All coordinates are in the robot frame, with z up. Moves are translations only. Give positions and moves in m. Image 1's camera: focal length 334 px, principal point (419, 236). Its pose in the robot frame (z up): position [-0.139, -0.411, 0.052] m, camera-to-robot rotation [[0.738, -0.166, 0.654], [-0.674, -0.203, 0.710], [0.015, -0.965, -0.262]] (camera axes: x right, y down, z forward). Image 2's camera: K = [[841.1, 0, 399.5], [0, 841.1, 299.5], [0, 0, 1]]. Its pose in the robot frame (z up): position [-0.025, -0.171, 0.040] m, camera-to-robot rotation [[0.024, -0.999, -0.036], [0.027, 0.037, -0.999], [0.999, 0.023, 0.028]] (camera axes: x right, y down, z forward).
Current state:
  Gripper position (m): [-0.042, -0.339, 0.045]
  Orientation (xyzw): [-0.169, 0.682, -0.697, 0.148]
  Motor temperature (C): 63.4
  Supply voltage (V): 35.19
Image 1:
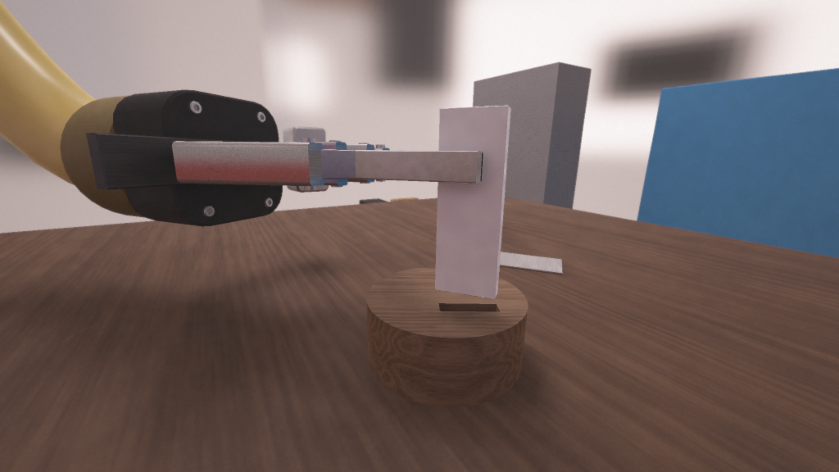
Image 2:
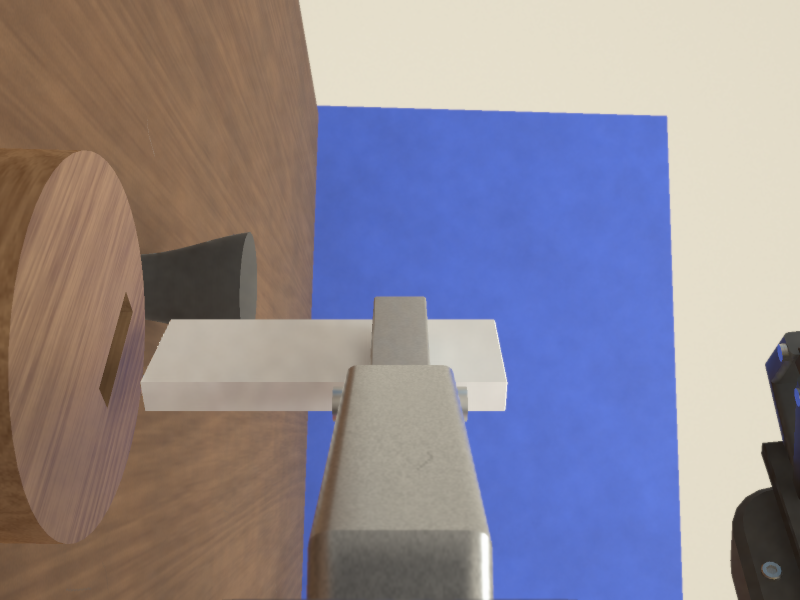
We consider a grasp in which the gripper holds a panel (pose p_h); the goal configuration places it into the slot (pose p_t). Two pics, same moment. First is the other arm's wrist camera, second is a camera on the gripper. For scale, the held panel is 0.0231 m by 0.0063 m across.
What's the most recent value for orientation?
[-0.169, 0.682, -0.697, 0.148]
